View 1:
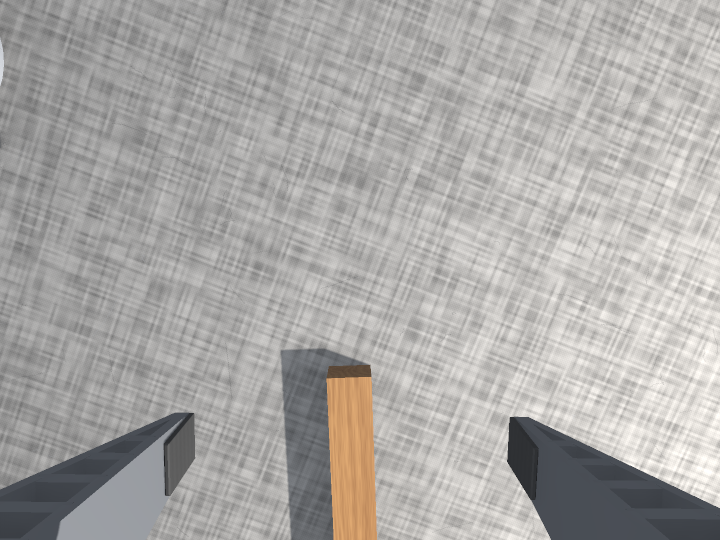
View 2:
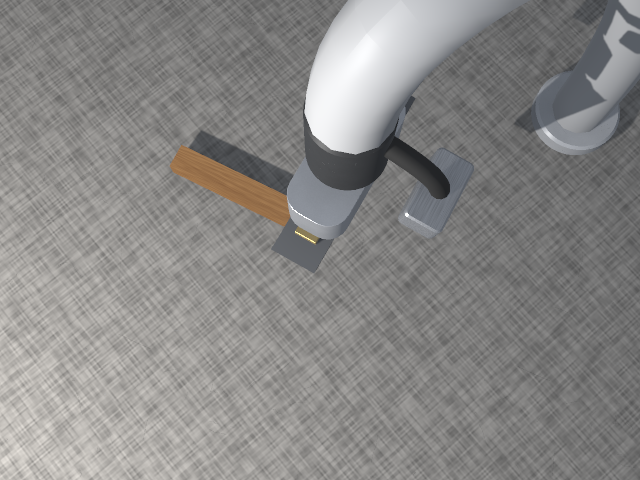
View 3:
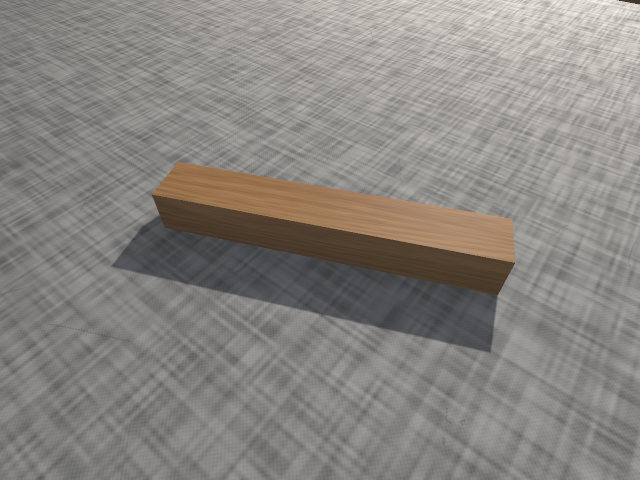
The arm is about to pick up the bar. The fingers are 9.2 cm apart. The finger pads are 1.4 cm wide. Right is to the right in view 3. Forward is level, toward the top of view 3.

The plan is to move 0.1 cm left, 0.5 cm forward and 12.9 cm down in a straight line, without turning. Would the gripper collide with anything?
No
